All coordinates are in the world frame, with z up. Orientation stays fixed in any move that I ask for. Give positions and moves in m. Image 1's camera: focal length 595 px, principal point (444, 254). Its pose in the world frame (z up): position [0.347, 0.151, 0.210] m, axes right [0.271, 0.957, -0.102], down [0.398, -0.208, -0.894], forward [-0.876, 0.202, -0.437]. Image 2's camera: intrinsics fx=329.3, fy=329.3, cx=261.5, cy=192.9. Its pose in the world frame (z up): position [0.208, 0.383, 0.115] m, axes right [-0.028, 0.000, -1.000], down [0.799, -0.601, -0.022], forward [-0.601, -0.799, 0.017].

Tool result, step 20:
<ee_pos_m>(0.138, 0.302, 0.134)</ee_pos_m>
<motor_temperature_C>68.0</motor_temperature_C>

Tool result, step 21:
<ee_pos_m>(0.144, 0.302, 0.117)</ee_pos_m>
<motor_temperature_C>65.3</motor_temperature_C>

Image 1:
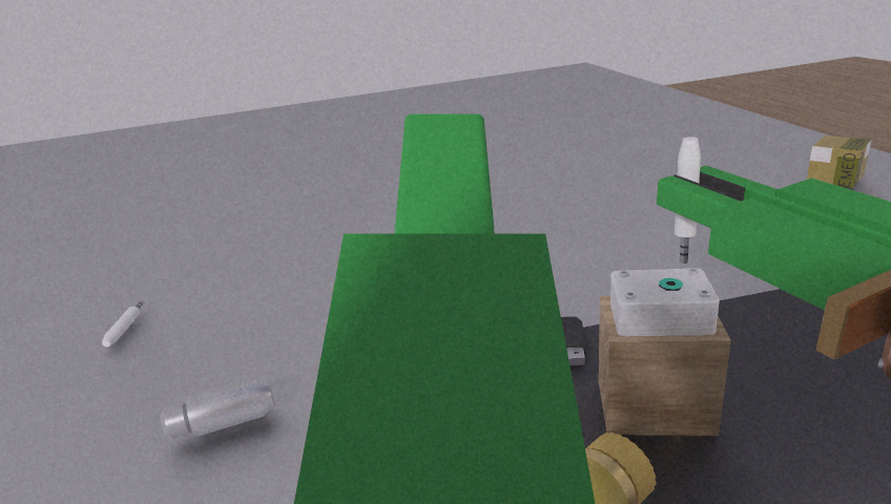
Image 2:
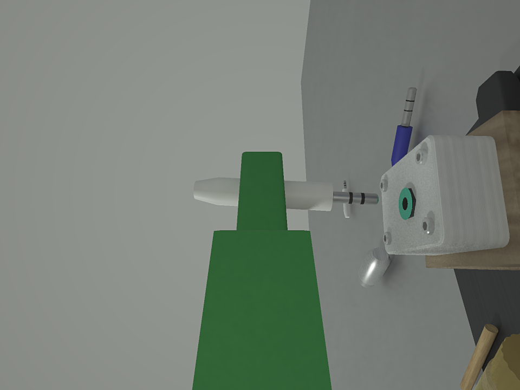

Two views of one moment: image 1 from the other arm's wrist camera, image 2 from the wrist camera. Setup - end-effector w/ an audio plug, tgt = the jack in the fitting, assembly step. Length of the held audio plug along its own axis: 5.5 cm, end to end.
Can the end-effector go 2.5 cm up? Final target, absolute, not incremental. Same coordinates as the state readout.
(0.144, 0.302, 0.142)
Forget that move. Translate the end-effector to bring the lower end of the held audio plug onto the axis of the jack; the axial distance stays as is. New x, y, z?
(0.142, 0.298, 0.117)
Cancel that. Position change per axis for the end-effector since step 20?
(0.006, 0.000, -0.017)
